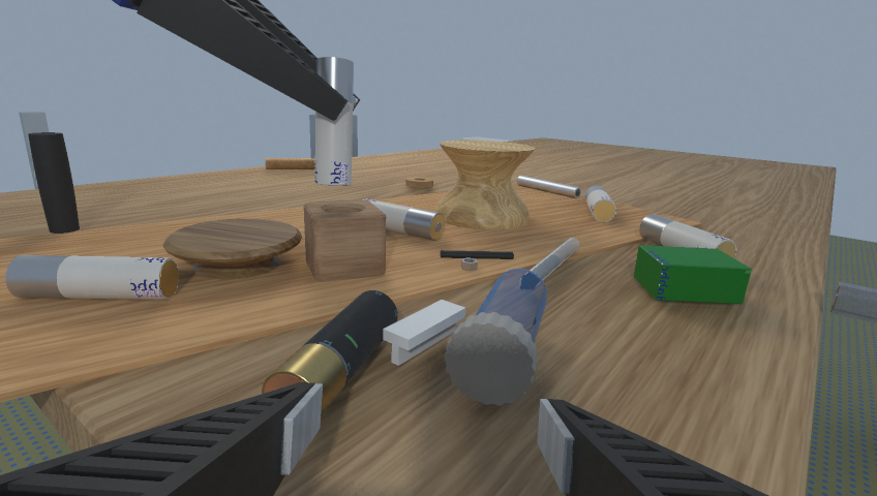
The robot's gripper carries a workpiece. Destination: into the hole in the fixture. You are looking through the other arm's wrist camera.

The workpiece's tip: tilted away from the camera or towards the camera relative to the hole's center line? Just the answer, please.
Towards
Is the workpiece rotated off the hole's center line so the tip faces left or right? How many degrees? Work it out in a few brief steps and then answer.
Tip at (333, 184)
50 mm back along its center line: (334, 97)
If it were straight, that would be at (331, 96)
The difference has a component of 3.3 px right
At about 1.81 px/mm, that's 3.3 / 1.81 = 1.8 mm
Its top leans asin(1.8 / 50) = 2° that way, so its tip points left
Answer: 2° left
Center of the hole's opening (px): (343, 207)
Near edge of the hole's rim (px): (343, 212)
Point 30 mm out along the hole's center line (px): (342, 157)
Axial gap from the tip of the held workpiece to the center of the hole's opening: 13.5 mm
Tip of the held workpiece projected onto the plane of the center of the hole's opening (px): (333, 207)
